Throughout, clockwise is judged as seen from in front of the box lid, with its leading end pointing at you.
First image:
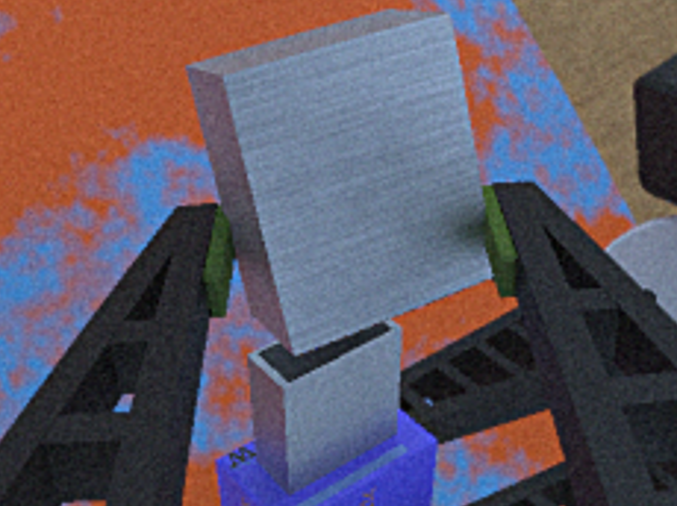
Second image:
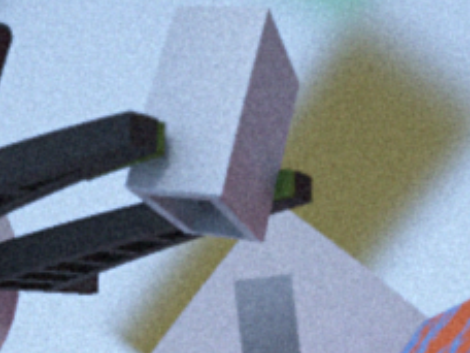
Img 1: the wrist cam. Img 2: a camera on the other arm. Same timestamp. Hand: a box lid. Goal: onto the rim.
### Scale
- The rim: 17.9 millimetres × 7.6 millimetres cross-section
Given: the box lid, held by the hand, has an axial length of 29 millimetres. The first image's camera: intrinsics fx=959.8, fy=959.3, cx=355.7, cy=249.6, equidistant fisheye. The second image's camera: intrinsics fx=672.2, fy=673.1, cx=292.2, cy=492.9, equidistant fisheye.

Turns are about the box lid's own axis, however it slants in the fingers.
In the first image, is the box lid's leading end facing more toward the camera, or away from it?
away

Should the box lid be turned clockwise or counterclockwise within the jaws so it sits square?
counterclockwise
